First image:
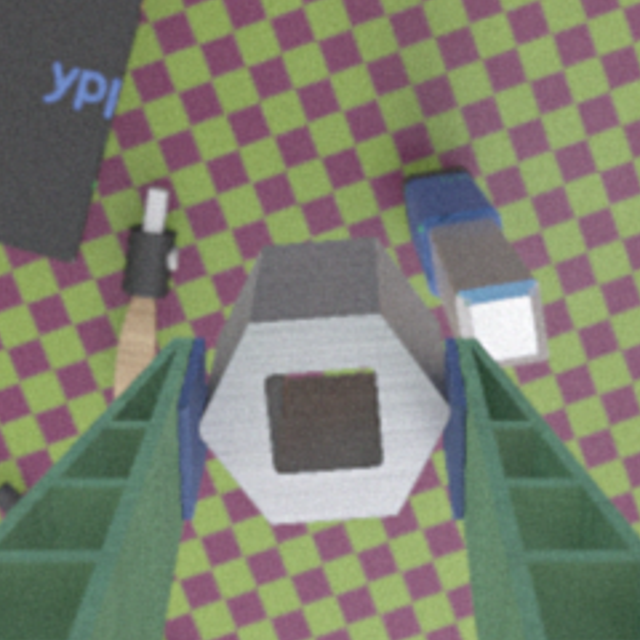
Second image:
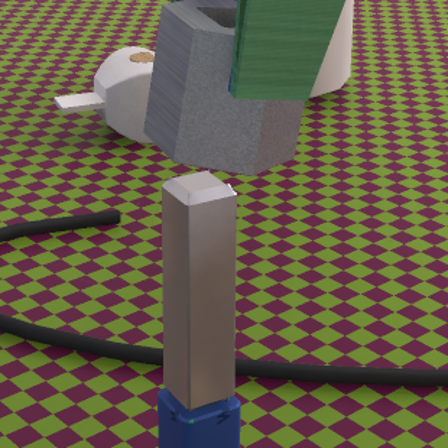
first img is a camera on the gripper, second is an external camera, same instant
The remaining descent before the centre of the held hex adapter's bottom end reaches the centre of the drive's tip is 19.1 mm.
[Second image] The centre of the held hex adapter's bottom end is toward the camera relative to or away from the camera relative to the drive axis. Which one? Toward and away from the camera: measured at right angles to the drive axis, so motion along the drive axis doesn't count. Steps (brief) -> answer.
The second image: leading end at (218, 146), drive at (198, 181)
The first image: leading end at (328, 330), drive at (504, 329)
Let g be the gap along the axis, d the offset away from the second image's camera, and s the offset to the right in the second image
s ≈ 4.0 mm
In the second image it looks 6.7 mm out along the axis: 0.91 g + 0.4 d = 6.7
In the first image it looks -21.0 mm across the axis (right is positive): 0.68 d - 0.73 s = -21.0
Solving: g = 19.0 mm, d = -26.6 mm
=> toward

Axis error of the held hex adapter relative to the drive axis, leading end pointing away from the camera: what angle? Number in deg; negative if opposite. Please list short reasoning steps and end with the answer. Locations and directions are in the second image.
Leading end at (218, 146)
10 mm back along its center line: (226, 98)
If it were straight, that would be at (218, 98)
The difference has a component of 0.5 px away from the camera
At about 1.79 px/mm, that's 0.5 / 1.79 = 0.3 mm
Its back end leans asin(0.3 / 10) = 2° that way, so its leading end points toward the camera
=> -2

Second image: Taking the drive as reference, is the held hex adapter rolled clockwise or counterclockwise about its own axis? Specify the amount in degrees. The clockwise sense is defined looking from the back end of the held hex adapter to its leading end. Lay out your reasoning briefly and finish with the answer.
Across its leading end, its midline runs from (157, 148) to (276, 145)
Matched to the drive, that would run from (159, 150) to (273, 143)
So it's rolled about 4° clockwise
=> clockwise, 4°

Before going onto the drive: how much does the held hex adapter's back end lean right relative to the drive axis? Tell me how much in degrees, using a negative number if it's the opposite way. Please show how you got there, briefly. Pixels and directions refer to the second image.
Leading end at (218, 146)
10 mm back along its center line: (226, 98)
If it were straight, that would be at (218, 98)
The difference has a component of 7.7 px right
At about 5.2 px/mm, that's 7.7 / 5.2 = 1.5 mm
Its back end leans asin(1.5 / 10) = 9° that way, so its leading end points left
=> 9

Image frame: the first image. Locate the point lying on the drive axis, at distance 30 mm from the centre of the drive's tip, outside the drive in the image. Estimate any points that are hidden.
(535, 391)

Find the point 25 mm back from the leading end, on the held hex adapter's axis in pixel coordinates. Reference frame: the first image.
(324, 416)

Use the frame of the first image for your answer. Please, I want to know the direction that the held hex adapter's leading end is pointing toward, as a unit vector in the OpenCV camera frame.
[0.00, -0.30, 0.95]

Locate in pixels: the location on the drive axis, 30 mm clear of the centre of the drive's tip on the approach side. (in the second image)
(199, 51)

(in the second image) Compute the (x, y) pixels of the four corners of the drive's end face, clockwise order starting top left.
(166, 177), (208, 168), (231, 185), (189, 194)

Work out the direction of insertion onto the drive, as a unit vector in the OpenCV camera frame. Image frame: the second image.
[-0.01, 0.94, 0.34]

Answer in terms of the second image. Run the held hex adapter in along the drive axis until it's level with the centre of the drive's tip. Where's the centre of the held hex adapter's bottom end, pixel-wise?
(217, 235)

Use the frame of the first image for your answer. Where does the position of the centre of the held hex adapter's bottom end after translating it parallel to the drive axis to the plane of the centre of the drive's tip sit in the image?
(327, 296)

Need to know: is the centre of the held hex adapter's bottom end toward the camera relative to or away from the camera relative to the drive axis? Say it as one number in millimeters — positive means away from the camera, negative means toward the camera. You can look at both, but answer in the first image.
-12.3
